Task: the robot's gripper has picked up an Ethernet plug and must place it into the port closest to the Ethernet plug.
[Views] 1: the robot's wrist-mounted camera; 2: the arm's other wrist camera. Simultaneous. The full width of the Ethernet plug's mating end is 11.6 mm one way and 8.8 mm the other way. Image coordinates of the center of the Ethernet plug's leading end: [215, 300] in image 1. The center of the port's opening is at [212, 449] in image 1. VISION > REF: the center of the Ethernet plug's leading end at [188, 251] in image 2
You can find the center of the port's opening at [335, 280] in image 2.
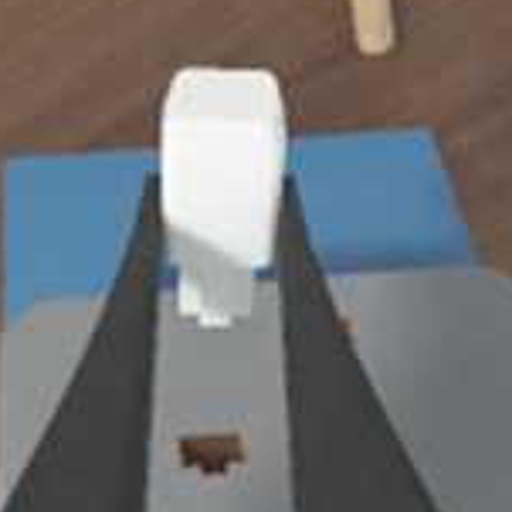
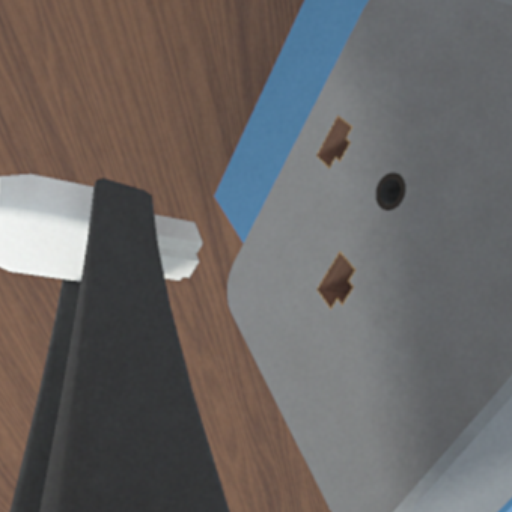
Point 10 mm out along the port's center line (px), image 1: [212, 417]
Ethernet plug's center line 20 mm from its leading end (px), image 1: [219, 214]
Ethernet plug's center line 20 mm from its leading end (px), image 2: [104, 237]
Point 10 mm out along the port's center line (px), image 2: [301, 274]
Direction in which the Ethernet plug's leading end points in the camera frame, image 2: [0.91, 0.20, 0.36]
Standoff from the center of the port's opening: 0.0401 m
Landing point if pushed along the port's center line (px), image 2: [333, 275]
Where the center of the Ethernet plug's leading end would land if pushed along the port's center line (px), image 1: [213, 443]
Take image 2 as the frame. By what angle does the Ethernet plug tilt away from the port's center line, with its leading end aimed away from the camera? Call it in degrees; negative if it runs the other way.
2
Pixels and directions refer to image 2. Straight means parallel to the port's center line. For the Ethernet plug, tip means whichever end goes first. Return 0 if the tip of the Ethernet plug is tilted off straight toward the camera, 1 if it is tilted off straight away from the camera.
1
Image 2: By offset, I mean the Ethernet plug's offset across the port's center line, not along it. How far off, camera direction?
0.9 mm too far from the camera.
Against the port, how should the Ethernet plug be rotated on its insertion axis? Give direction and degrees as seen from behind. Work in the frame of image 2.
Anticlockwise 7°
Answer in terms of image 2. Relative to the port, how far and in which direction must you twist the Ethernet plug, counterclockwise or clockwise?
Twist it 7° counterclockwise.
